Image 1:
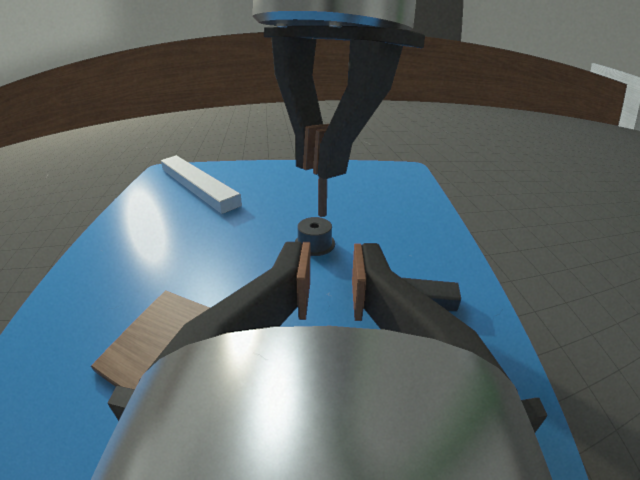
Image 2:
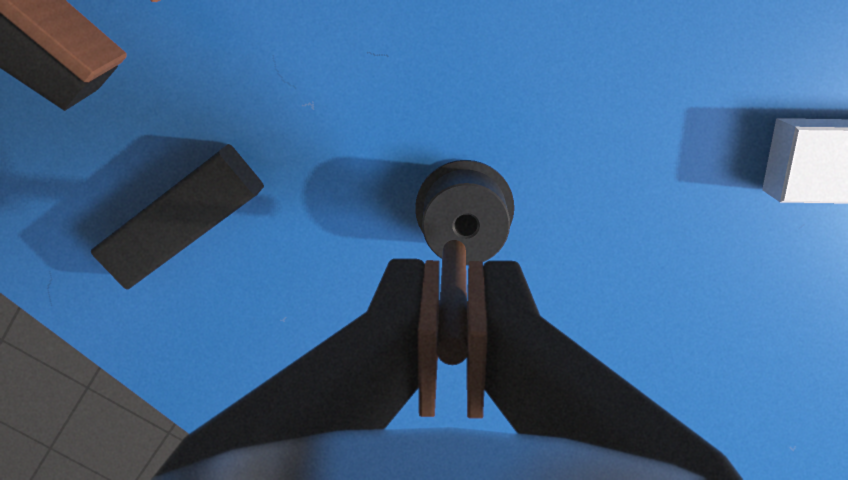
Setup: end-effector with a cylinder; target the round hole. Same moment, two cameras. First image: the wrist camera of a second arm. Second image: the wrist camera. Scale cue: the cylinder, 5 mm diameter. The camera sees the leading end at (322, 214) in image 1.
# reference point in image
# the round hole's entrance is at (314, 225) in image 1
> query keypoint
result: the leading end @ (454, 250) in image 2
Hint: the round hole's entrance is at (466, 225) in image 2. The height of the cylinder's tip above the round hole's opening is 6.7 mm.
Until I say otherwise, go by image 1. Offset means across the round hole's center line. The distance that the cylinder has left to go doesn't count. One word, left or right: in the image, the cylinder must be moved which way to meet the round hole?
left
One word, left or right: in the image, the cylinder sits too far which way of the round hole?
right
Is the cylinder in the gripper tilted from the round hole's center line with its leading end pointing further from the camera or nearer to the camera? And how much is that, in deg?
1 degree further
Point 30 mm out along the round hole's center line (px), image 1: (314, 176)
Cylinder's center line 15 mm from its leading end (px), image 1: (322, 190)
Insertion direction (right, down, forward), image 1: [0.00, 0.84, 0.54]
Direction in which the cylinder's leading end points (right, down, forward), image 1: [-0.01, 0.83, 0.55]
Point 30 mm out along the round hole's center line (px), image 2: (470, 282)
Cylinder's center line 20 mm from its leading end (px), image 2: (453, 289)
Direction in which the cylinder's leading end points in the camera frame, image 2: [0.05, -0.36, 0.93]
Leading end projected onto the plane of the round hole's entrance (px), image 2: (453, 239)
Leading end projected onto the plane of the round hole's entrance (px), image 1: (322, 225)
